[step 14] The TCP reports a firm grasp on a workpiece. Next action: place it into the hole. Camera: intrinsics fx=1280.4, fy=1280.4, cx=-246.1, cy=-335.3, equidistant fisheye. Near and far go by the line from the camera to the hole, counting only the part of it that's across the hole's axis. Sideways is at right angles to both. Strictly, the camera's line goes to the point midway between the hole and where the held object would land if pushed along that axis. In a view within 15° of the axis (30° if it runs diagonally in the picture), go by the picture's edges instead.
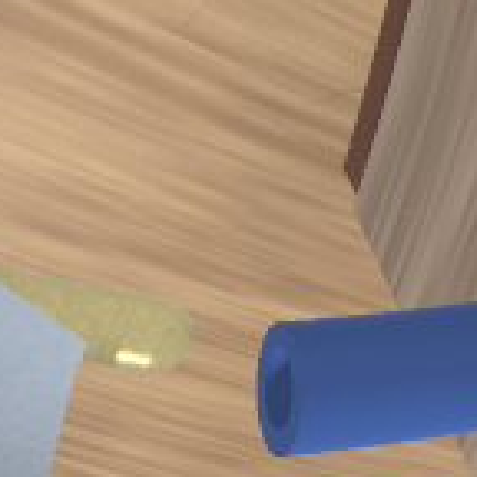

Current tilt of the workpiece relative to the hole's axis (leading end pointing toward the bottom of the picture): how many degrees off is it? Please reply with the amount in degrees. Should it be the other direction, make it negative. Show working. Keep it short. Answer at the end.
Leading end at (190, 341)
10 mm back along its center line: (86, 322)
If it were straight, that would be at (85, 345)
The difference has a component of 23.5 px toward the top of the picture
At about 10.45 px/mm, that's 23.5 / 10.45 = 2.2 mm
Its back end leans asin(2.2 / 10) = 13° that way, so its leading end points toward the bottom of the picture
=> 13

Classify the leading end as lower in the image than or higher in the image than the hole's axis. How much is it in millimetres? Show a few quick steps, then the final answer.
Leading end at (190, 341), hole at (278, 389)
Gap along the axis ≈ 6.8 mm
Pushed straight in, it lands at (260, 336)
Its miss has a component of 54.3 px toward the top of the picture
Scale that way ≈ 10.52 px/mm
Offset = 54.3 / 10.52 = 5.2 mm
=> 5.2 mm higher

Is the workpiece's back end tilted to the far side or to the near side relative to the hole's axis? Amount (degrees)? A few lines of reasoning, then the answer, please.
If it were straight, the workpiece would be seen about 74° from end-on
It's seen about 86° from end-on
Its back end leans 86 - 74 = 12° to the far side, so its leading end points to the near side
=> 12 deg to the far side

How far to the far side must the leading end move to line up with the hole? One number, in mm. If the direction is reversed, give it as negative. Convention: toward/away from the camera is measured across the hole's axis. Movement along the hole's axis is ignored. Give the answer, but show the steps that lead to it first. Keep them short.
Leading end at (190, 341), hole at (278, 389)
Gap along the axis ≈ 6.8 mm
Pushed straight in, it lands at (260, 336)
Its miss has a component of 18.0 px to the far side
Scale that way ≈ 3.51 px/mm
Offset = 18.0 / 3.51 = 5.1 mm
=> -5.1
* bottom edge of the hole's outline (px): (278, 430)
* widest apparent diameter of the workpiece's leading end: 36 px
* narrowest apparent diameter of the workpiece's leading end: 3 px
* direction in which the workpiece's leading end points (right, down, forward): [0.93, 0.12, -0.35]
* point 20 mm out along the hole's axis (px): (59, 402)
